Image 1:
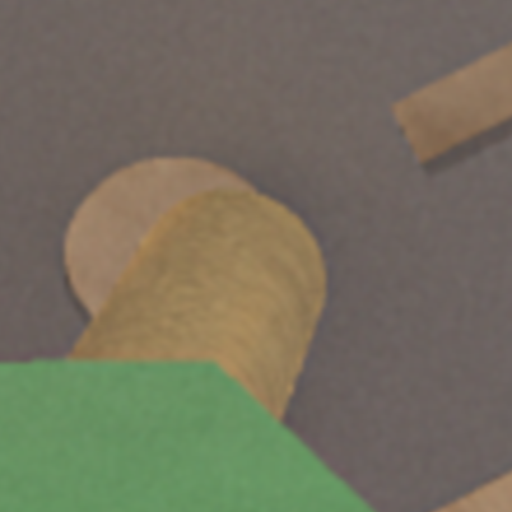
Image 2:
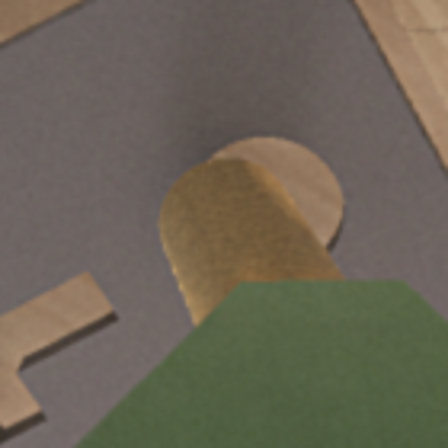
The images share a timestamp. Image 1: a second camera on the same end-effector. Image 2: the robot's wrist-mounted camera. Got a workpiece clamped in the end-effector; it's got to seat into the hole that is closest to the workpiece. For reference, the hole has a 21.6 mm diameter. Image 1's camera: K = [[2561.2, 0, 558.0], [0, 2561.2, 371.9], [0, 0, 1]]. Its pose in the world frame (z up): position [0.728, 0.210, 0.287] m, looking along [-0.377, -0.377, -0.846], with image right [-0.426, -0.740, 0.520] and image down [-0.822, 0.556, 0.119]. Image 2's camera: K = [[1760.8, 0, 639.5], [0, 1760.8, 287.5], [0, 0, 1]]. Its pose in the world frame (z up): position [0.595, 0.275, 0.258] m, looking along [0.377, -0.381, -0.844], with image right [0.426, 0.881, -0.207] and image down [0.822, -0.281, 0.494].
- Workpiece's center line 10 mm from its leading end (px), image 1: (215, 312)
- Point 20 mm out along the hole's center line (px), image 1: (182, 329)
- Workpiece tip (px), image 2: (227, 222)
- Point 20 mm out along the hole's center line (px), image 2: (262, 257)
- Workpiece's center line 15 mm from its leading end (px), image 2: (245, 256)
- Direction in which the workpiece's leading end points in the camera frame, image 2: [-0.36, -0.33, 0.87]
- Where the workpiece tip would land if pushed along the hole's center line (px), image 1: (228, 264)
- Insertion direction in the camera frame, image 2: [-0.17, -0.34, 0.93]
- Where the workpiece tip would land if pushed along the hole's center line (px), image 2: (228, 211)
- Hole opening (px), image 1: (175, 263)
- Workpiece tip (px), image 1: (231, 280)
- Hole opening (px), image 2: (266, 211)
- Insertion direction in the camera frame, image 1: [-0.17, -0.34, 0.93]

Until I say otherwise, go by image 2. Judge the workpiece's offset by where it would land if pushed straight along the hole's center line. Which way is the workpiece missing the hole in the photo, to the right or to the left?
It's missing it to the left.

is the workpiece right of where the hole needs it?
no

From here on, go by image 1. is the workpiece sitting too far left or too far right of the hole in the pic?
too far right

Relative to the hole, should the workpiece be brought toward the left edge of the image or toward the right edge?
It should be brought toward the left edge.
